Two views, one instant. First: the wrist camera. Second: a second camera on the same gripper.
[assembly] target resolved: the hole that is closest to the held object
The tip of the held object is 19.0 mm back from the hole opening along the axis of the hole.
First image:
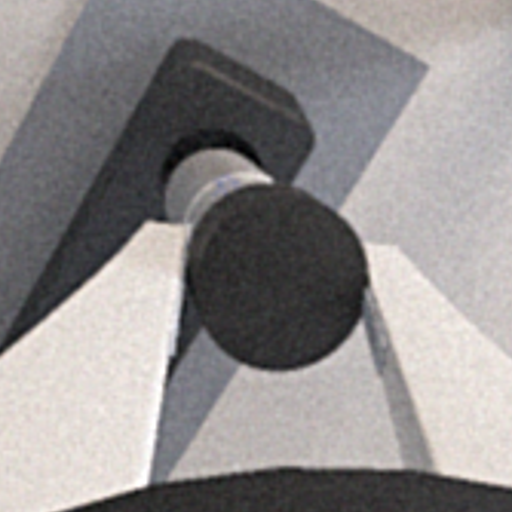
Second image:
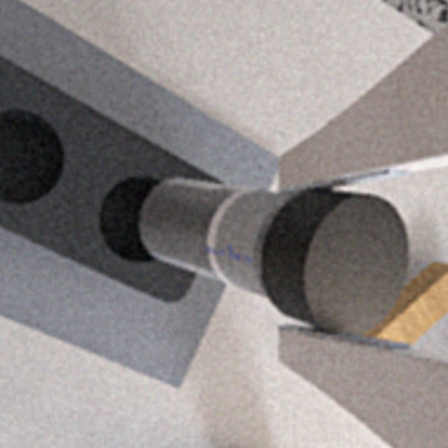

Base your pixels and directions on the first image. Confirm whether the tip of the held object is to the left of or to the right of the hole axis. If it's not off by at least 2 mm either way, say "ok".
ok
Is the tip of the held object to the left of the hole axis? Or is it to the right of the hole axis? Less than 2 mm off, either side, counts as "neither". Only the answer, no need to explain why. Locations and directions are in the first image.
neither
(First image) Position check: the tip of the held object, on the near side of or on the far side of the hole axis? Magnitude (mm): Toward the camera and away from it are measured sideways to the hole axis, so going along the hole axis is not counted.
near side, 2.3 mm
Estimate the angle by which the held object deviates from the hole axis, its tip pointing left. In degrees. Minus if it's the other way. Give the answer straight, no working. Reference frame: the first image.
8
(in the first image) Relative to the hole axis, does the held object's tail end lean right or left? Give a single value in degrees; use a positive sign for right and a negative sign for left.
8
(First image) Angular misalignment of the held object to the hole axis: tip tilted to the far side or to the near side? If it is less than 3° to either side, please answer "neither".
far side
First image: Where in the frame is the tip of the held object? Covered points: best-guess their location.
(214, 198)
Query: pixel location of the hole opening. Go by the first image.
(211, 177)
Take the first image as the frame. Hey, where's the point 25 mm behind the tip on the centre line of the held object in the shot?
(236, 226)
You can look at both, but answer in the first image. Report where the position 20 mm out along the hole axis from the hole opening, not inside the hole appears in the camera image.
(215, 210)
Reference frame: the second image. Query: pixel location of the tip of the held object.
(174, 220)
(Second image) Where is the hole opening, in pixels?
(141, 219)
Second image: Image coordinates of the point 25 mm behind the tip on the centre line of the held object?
(235, 235)
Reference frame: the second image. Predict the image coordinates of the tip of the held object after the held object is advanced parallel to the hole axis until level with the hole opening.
(149, 218)
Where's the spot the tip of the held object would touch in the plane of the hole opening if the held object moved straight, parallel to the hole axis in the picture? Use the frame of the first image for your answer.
(210, 168)
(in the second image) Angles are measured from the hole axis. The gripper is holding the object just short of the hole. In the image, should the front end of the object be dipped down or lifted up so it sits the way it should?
down
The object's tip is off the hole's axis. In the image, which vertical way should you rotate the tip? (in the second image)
Down
